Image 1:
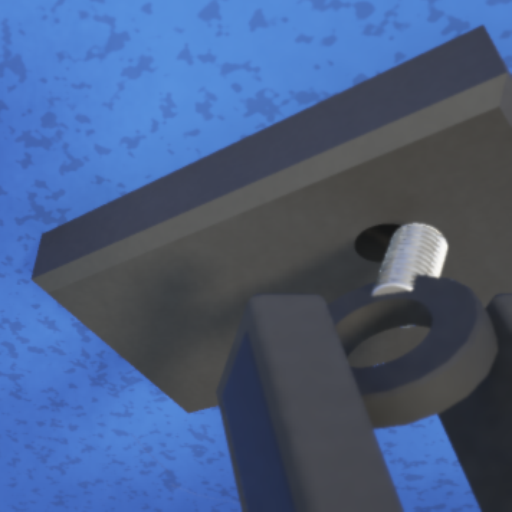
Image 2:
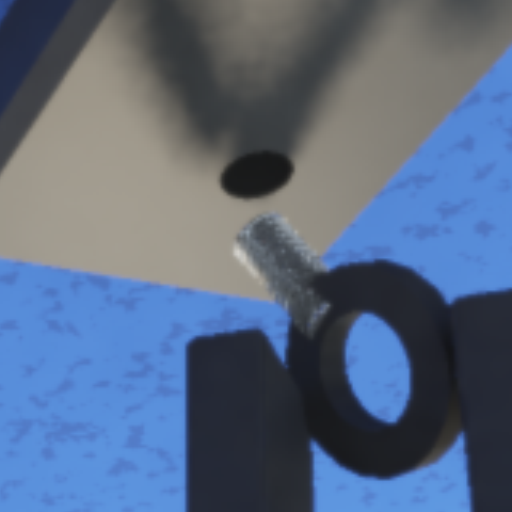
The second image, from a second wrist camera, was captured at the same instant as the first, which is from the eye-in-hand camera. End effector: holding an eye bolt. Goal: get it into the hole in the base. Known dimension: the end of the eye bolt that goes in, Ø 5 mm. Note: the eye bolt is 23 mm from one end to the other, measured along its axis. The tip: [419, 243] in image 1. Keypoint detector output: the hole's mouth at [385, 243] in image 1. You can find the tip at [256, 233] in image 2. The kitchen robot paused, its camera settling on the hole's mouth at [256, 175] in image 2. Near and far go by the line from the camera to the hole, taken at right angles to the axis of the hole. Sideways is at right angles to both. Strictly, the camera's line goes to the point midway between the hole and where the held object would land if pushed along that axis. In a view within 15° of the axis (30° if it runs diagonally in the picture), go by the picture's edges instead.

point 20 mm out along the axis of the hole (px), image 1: [423, 419]
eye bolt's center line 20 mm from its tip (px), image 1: [372, 383]
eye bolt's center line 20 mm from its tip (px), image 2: [415, 411]
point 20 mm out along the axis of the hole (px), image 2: [314, 391]
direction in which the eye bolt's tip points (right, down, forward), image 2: [-0.57, -0.62, 0.54]
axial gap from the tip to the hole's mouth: 2.8 mm
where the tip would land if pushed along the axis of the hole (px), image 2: [249, 206]
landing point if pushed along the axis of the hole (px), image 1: [414, 222]

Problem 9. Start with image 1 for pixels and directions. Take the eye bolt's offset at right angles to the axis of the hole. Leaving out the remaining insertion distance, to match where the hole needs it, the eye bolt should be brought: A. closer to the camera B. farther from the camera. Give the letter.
B

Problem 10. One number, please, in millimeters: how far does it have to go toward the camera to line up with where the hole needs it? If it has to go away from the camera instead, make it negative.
-2.4 mm

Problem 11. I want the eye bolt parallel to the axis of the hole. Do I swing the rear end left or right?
right

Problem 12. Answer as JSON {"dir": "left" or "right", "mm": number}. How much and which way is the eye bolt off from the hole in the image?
{"dir": "right", "mm": 3.1}

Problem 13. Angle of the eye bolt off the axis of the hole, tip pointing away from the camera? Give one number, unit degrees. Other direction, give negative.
16

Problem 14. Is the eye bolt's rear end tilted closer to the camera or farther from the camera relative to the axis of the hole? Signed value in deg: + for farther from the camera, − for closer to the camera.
-16

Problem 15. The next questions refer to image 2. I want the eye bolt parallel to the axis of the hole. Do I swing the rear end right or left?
left
